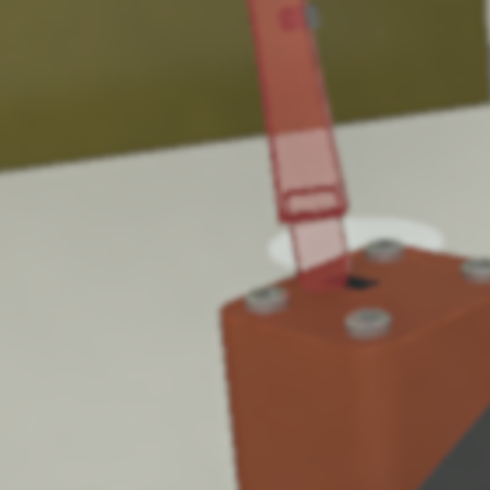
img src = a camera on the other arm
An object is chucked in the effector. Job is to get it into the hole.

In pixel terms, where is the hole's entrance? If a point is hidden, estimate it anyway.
(352, 282)
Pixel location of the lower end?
(327, 288)
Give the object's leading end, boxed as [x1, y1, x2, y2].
[308, 282, 345, 293]
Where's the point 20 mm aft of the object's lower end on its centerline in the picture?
(299, 126)
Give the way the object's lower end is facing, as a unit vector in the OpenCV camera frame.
[0.11, 0.93, 0.35]
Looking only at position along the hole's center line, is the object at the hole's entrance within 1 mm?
yes
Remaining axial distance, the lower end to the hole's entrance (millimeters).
0.4 mm
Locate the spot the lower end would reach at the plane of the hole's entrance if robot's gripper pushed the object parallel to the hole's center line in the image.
(327, 291)
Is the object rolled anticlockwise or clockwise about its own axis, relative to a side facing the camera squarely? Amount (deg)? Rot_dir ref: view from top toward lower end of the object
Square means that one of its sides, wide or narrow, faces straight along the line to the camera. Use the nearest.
Unclear from this view: probably between 24° clockwise and 8° anticlockwise. A closer look or another angle would help.
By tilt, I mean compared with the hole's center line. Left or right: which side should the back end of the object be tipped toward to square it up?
Right
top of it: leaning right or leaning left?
left
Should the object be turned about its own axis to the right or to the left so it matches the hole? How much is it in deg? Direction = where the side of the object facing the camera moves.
Hard to tell from this view: somewhere between 48° left and 16° left. I'd look again from closer, or from another side.
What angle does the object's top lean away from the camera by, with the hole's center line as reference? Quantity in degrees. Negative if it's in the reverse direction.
3
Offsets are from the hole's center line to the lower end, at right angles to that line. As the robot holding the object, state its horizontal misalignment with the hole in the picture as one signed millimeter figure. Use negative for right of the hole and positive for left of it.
+3.0 mm
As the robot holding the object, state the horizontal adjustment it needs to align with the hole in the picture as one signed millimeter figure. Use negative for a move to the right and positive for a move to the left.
-3.0 mm
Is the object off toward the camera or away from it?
toward
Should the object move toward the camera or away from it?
away
